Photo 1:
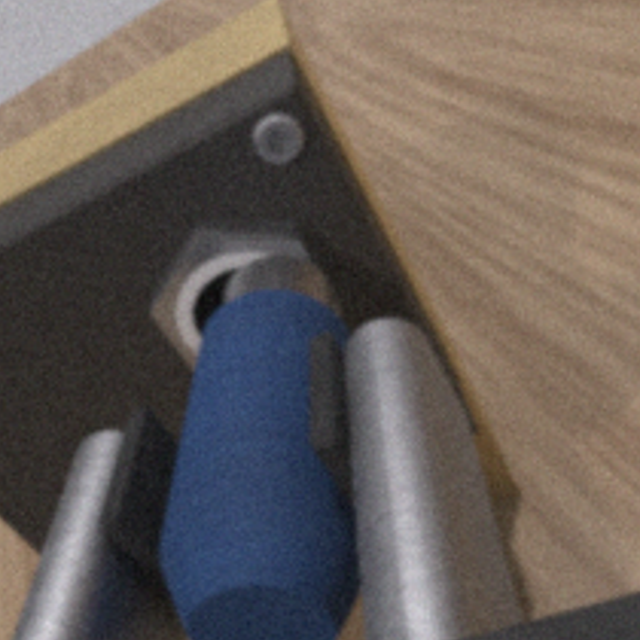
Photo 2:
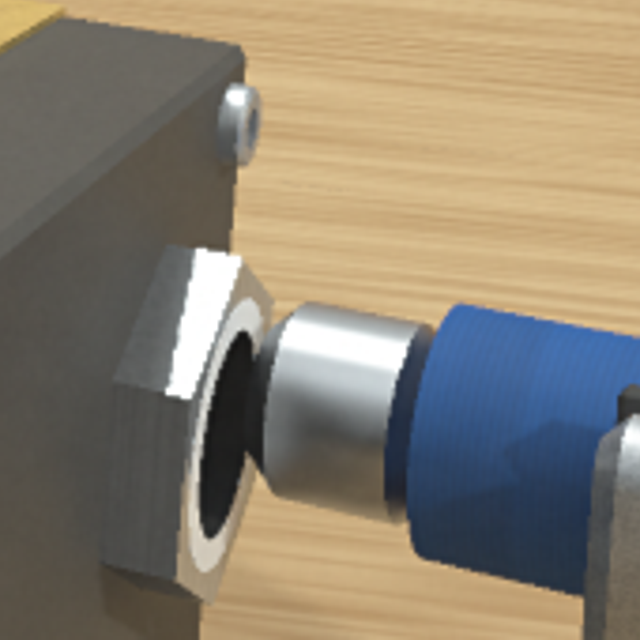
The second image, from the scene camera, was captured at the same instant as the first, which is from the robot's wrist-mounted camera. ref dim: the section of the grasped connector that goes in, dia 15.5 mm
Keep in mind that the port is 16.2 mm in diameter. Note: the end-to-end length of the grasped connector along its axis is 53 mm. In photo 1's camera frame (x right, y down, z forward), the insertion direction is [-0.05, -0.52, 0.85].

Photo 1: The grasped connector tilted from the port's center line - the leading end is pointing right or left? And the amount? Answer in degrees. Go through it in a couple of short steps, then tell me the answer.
Leading end at (279, 294)
50 mm back along its center line: (262, 604)
If it were straight, that would be at (311, 599)
The difference has a component of 49.4 px left
At about 11.48 px/mm, that's 49.4 / 11.48 = 4.3 mm
Its back end leans asin(4.3 / 50) = 5° that way, so its leading end points right
So: right, 5 degrees

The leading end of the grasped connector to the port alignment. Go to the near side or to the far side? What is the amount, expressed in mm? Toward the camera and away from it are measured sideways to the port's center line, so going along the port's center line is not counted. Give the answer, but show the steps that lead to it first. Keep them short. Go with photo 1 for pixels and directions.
Photo 1: leading end at (279, 294), port at (247, 314)
Photo 2: leading end at (268, 392), port at (227, 433)
Let g be the gap along the axis, d the offset away from photo 1's camera, and s the offset to the right in photo 1
s ≈ 4.9 mm
In photo 1 it looks -2.7 mm out along the axis: 0.55 g + 0.83 d - 0.03 s = -2.7
In photo 2 it looks 2.6 mm out along the axis: 0.98 g - 0.01 d + 0.22 s = 2.6
Solving: g = 1.5 mm, d = -4.1 mm
So: far side, 4.1 mm

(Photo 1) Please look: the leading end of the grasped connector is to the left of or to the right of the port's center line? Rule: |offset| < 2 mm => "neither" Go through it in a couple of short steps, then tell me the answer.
Leading end at (279, 294), port at (247, 314)
Gap along the axis ≈ 1.5 mm
Pushed straight in, it lands at (278, 288)
Its miss has a component of 33.2 px right
Scale that way ≈ 6.83 px/mm
Offset = 33.2 / 6.83 = 4.9 mm
So: right

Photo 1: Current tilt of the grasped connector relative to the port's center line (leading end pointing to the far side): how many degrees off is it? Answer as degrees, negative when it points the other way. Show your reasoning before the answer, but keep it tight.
If it were straight, the grasped connector would be seen about 32° from end-on
It's seen about 33° from end-on
Its back end leans 33 - 32 = 1° to the far side, so its leading end points to the near side
So: -1

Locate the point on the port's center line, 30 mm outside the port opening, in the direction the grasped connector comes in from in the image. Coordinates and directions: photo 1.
(252, 459)

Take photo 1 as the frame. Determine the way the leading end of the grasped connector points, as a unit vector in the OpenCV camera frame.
[0.04, -0.53, 0.85]

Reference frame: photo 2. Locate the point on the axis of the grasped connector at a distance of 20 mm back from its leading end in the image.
(522, 447)

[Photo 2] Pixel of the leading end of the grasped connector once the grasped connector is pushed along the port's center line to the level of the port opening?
(249, 388)
